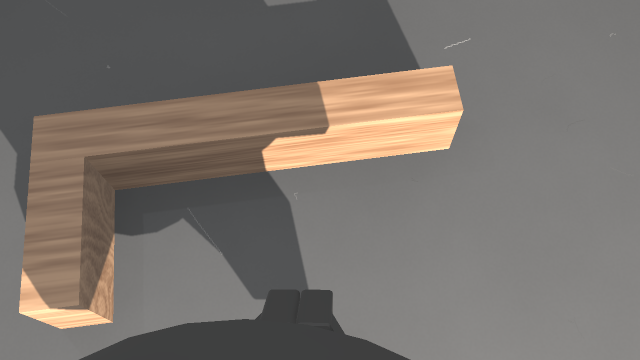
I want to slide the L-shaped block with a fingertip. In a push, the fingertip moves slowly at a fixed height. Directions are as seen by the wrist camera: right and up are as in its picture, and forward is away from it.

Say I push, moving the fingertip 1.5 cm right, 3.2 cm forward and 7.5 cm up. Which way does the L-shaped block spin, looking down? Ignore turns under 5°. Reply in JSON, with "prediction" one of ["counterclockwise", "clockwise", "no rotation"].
{"prediction": "counterclockwise"}
